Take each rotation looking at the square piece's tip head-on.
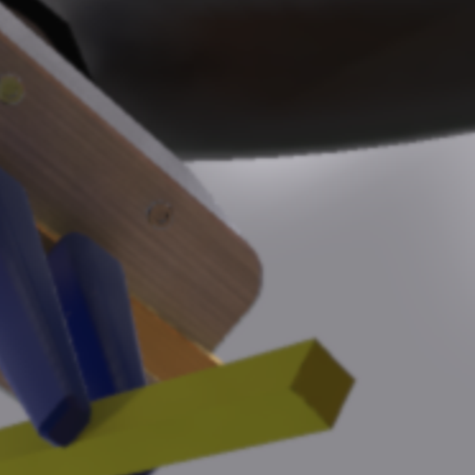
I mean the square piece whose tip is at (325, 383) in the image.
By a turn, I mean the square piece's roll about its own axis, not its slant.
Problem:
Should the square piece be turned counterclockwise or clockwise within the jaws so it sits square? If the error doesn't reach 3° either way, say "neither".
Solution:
Counterclockwise

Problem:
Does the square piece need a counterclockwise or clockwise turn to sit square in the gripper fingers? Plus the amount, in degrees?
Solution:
Counterclockwise, 5.7°
